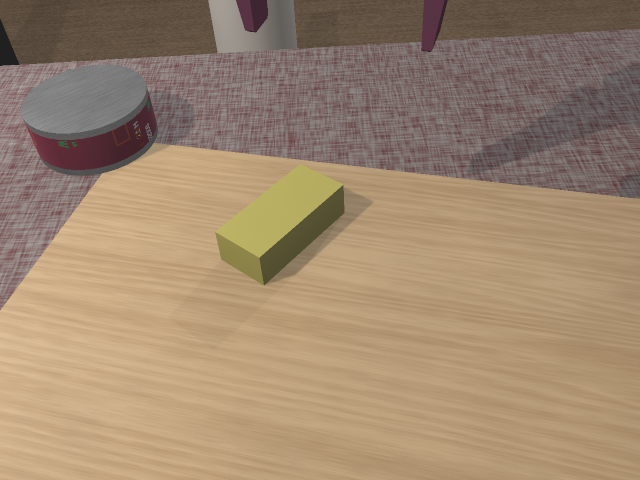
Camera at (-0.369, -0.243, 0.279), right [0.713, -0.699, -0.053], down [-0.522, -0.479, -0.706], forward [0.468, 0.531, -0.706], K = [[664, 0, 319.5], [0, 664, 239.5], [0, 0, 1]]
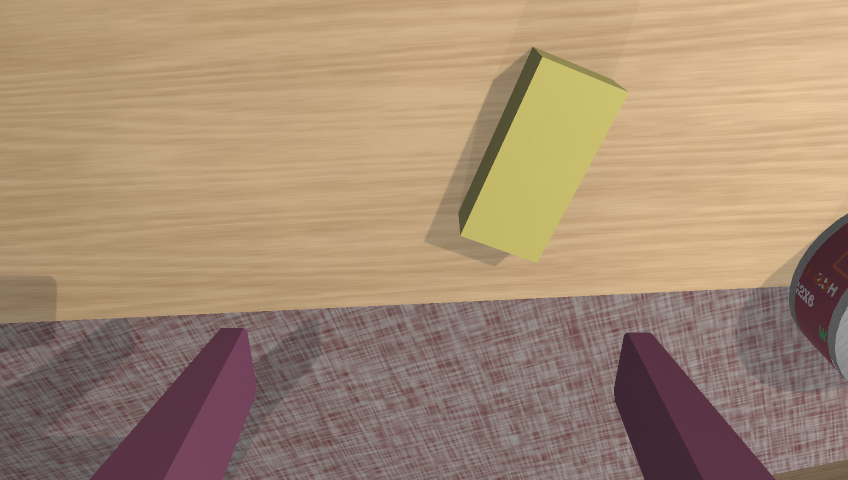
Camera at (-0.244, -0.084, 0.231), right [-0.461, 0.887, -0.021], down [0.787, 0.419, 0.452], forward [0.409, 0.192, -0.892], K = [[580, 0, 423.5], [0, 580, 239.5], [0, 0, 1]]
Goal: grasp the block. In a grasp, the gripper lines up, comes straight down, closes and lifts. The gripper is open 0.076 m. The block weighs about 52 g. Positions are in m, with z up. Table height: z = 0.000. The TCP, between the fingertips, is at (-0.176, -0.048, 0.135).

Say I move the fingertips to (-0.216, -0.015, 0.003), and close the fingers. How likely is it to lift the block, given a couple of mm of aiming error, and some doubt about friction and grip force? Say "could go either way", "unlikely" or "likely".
likely

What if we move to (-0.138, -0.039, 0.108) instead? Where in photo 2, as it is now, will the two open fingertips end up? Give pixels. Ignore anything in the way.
(265, 408) and (538, 412)

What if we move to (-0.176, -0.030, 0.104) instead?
(351, 310) and (643, 313)
